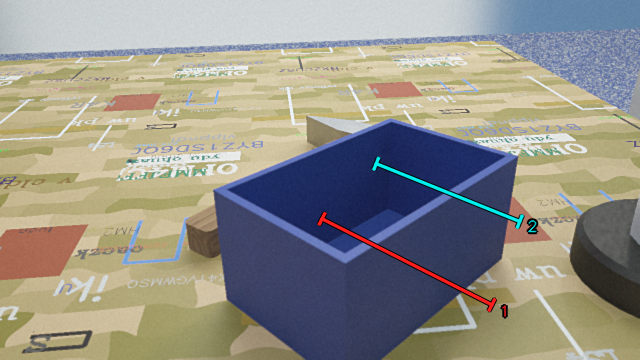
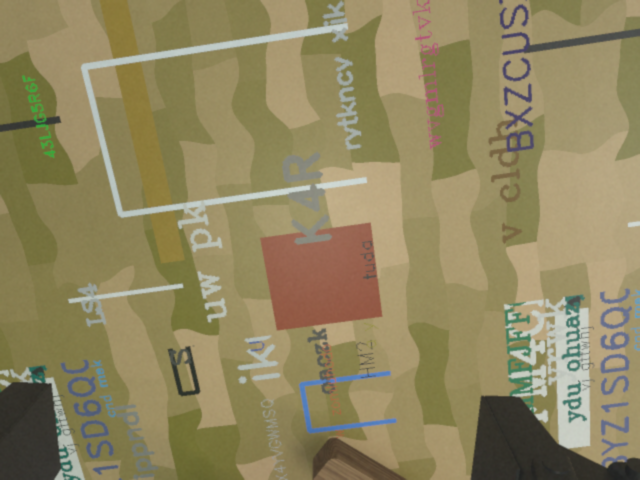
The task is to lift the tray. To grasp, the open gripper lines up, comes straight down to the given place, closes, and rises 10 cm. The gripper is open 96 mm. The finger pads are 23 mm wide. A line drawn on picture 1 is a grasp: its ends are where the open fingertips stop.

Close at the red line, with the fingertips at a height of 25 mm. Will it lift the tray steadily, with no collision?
No.
